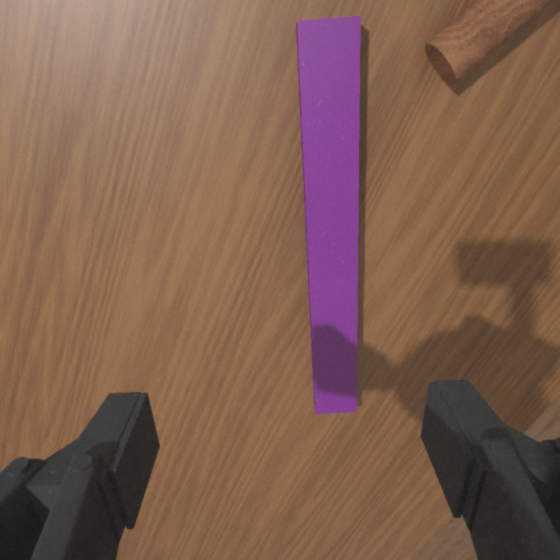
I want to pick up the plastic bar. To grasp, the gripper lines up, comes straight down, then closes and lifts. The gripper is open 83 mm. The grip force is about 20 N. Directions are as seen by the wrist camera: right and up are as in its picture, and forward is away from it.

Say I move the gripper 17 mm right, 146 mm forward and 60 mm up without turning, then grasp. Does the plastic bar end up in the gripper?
Yes.

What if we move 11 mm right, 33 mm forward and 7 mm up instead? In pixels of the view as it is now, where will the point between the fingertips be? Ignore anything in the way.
(314, 369)

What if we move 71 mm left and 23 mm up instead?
(58, 339)

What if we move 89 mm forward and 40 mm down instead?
(285, 435)

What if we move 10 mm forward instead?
(288, 404)

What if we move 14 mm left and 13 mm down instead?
(244, 456)

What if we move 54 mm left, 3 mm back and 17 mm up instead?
(109, 360)

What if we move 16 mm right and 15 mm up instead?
(341, 364)

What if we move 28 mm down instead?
(288, 506)
